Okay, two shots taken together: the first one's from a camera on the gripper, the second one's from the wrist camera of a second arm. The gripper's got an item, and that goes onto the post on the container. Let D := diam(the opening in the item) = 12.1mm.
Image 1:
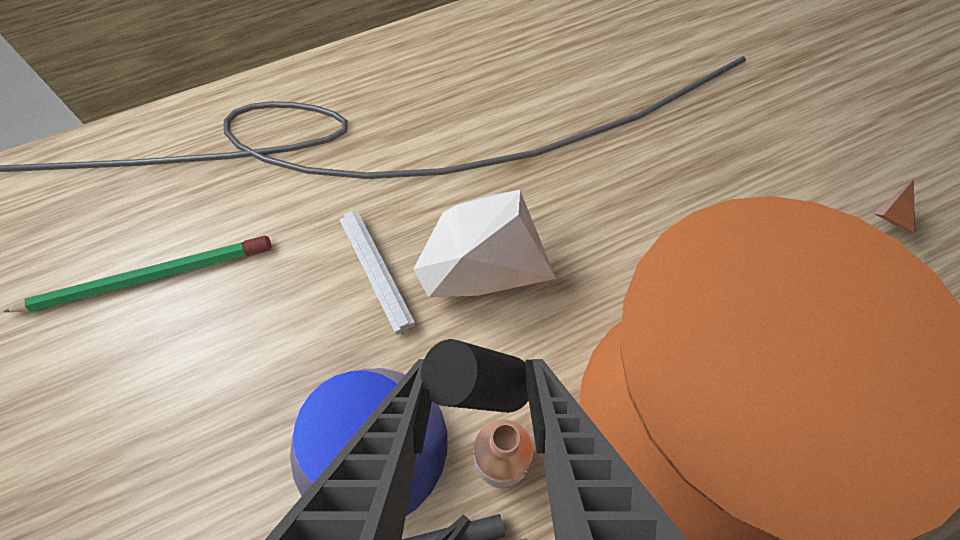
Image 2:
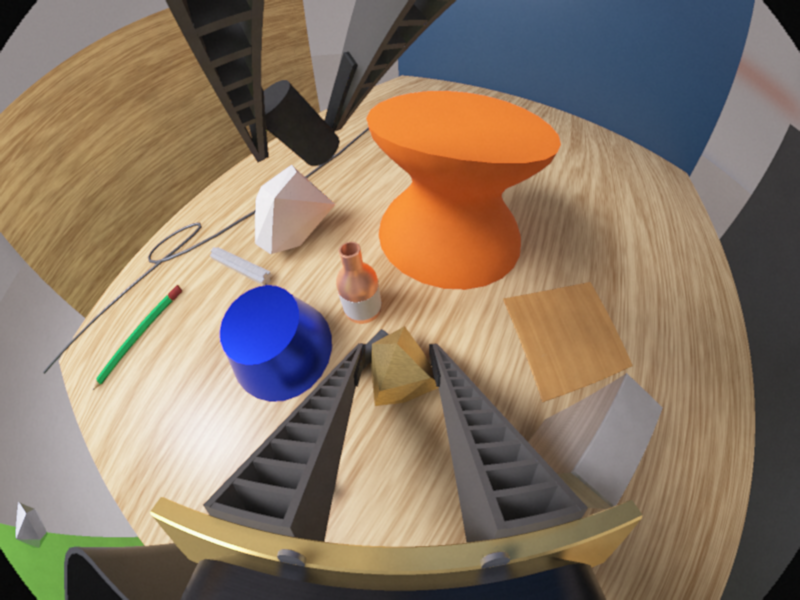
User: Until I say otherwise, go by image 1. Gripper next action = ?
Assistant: Swing the item's upper end 28.9° right and 8.2° up in the image, pivoting on its bottom. Shift the item 5.1 mm down in the image. Then guide it straight on.

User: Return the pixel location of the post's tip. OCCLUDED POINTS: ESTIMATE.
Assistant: [505, 437]

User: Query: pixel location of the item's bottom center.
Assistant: [508, 384]

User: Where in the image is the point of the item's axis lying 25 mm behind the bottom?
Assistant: [459, 374]

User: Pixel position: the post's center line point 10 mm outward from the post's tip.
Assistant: [506, 431]

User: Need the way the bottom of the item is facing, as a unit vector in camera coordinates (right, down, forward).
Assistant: [0.48, 0.25, 0.84]

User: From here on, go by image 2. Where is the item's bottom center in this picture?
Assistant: [322, 149]

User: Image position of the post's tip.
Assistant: [349, 249]

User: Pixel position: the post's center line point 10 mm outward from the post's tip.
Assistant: [345, 233]

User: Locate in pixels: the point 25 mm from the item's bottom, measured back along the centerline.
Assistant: [278, 107]

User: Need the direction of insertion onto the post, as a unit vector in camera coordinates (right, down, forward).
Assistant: [0.02, 0.55, 0.83]

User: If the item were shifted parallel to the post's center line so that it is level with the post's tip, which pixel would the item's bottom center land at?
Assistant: [343, 243]

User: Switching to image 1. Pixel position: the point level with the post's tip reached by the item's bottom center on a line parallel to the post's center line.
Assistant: [503, 422]

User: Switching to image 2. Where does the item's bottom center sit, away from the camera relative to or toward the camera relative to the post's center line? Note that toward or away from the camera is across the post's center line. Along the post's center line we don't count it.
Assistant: away
